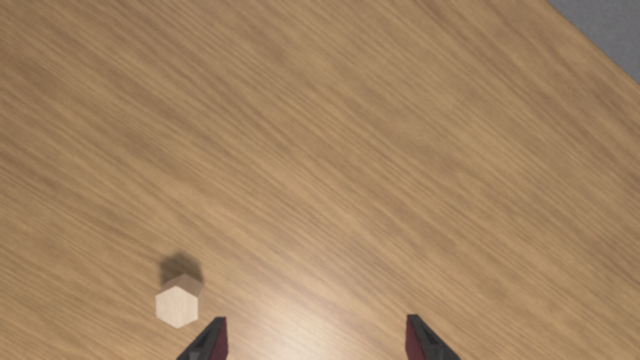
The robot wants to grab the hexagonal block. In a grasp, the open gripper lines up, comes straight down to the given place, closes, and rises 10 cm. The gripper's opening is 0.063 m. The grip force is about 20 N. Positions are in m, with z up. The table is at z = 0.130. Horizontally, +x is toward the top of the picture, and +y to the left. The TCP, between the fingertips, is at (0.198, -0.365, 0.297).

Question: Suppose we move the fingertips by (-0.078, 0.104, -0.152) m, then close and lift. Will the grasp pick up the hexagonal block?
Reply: Yes
